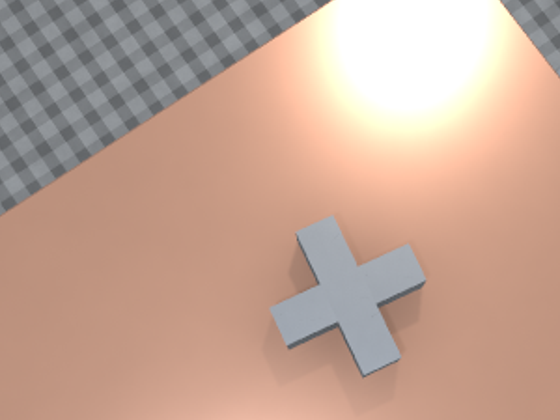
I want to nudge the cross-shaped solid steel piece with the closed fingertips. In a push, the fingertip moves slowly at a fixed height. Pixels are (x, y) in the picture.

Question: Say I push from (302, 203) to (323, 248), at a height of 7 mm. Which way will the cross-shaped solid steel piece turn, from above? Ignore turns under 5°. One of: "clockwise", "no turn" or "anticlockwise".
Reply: no turn
